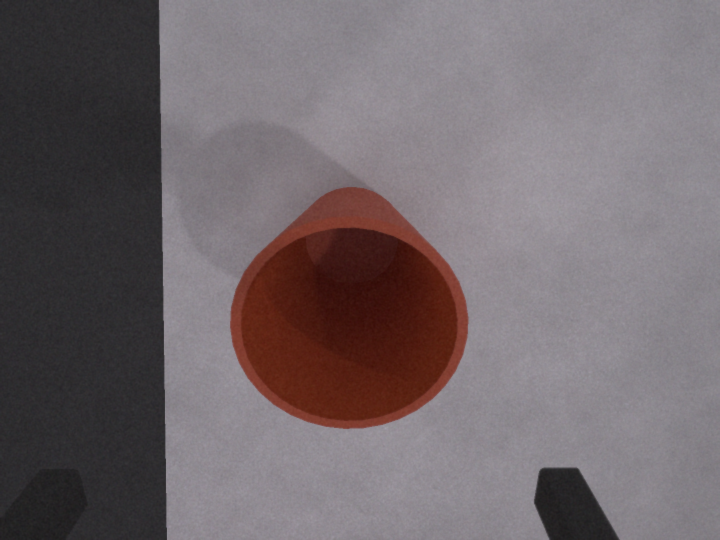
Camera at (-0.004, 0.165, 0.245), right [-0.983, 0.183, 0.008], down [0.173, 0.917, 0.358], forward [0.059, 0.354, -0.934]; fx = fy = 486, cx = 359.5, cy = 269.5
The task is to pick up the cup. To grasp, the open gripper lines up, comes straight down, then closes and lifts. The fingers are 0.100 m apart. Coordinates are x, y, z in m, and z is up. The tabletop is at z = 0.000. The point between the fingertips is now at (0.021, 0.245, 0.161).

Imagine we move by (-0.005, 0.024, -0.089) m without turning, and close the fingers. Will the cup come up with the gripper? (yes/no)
no

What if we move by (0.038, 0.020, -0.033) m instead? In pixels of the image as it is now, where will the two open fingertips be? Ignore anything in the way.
(47, 471) and (376, 470)

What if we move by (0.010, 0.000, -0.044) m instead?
(127, 381) and (452, 380)
